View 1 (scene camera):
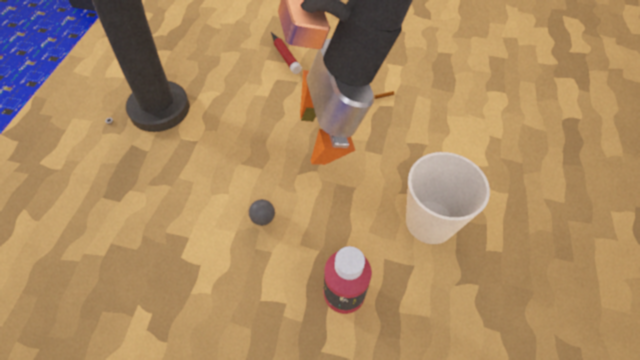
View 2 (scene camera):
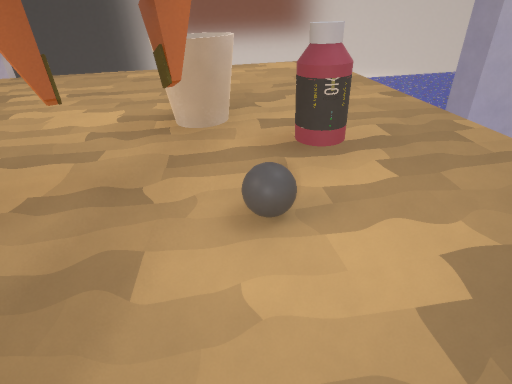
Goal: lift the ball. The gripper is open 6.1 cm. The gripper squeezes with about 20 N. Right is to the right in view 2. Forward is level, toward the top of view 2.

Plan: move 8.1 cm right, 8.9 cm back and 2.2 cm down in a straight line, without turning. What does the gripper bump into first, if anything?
Nothing
